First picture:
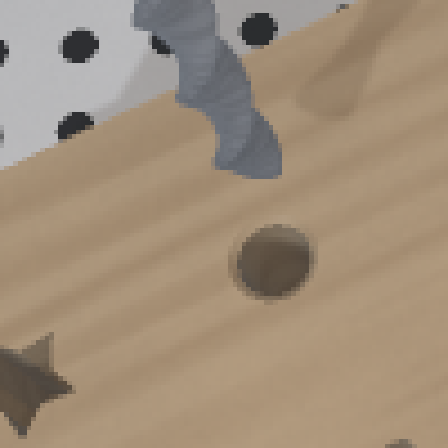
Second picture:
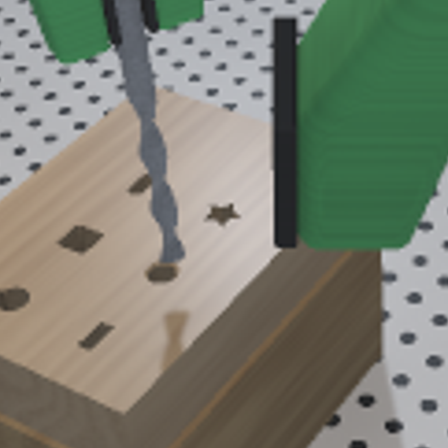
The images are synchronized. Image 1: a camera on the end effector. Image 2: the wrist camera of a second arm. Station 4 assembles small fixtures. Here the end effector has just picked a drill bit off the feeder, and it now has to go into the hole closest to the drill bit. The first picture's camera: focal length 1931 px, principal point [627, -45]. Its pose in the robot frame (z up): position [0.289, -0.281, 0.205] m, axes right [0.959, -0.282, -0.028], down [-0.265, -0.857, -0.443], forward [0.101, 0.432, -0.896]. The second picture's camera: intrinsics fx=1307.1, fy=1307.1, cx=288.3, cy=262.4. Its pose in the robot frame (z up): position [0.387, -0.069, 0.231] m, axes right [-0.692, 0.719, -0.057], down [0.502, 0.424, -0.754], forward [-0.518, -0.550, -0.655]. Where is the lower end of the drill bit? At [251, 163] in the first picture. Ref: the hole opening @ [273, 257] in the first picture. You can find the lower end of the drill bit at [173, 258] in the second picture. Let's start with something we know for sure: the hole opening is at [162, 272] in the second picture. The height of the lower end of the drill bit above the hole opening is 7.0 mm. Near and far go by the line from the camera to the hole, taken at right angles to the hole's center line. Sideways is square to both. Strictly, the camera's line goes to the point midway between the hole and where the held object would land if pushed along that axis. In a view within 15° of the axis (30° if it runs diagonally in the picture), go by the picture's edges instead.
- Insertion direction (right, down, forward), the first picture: [0.03, 0.44, 0.90]
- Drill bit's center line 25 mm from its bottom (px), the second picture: [152, 154]
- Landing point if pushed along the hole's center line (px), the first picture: [269, 194]
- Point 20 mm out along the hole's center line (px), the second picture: [149, 192]
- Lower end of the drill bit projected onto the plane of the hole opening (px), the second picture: [177, 285]
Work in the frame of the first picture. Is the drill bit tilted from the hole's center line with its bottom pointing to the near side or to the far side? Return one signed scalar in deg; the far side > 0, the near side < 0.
1
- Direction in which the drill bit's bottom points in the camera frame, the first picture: [0.00, 0.43, 0.90]
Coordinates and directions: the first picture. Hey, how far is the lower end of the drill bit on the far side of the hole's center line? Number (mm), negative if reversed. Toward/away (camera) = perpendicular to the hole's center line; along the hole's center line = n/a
4.7
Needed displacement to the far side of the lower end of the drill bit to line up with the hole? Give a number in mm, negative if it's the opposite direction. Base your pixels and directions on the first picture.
-4.7
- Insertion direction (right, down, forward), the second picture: [0.06, 0.75, 0.65]
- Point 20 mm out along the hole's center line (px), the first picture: [216, 169]
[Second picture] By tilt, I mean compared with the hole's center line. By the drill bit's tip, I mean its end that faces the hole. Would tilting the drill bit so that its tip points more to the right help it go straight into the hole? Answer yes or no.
no
